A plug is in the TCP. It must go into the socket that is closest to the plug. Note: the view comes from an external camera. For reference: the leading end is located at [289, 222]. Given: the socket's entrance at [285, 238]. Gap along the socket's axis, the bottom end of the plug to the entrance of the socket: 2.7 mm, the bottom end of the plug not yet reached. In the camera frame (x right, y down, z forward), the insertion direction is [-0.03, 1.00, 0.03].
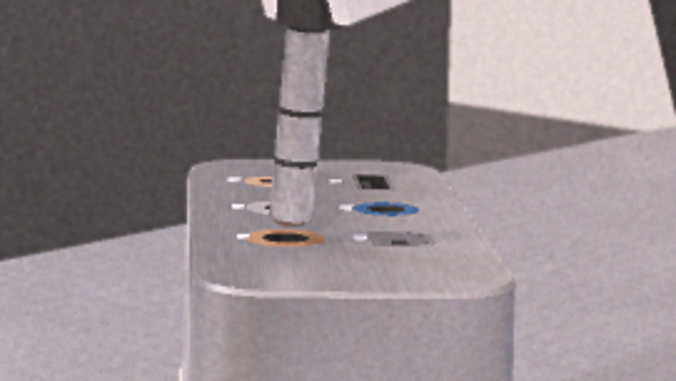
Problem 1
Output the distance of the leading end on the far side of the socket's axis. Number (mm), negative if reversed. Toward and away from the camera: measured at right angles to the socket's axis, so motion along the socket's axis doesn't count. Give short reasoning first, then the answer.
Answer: Leading end at [289, 222], socket at [285, 238]
Gap along the axis ≈ 2.7 mm
Pushed straight in, it lands at [289, 240]
Its miss has a component of 2.4 px towards the camera
Scale that way ≈ 1.48 px/mm
Offset = 2.4 / 1.48 = 1.6 mm
Final answer: -1.6
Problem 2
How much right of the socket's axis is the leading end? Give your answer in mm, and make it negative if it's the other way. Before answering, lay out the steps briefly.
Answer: Leading end at [289, 222], socket at [285, 238]
Gap along the axis ≈ 2.7 mm
Pushed straight in, it lands at [289, 240]
Its miss has a component of 3.9 px right
Scale that way ≈ 6.74 px/mm
Offset = 3.9 / 6.74 = 0.6 mm
Final answer: 0.6
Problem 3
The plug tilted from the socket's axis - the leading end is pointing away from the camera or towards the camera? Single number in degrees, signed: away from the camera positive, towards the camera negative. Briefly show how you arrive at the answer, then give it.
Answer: If it were straight, the plug would be seen about 78° from end-on
It's seen about 75° from end-on
Its upper end leans 78 - 75 = 3° towards the camera, so its leading end points away from the camera
Final answer: 3
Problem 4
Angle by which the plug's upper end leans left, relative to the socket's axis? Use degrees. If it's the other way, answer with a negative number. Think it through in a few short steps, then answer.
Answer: Leading end at [289, 222]
30 mm back along its center line: [308, 23]
If it were straight, that would be at [295, 21]
The difference has a component of 13.4 px right
At about 6.79 px/mm, that's 13.4 / 6.79 = 2.0 mm
Its upper end leans asin(2.0 / 30) = 4° that way, so its leading end points left
Final answer: -4
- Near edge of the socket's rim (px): [285, 243]
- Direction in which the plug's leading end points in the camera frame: [-0.10, 0.99, 0.08]
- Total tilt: 5°
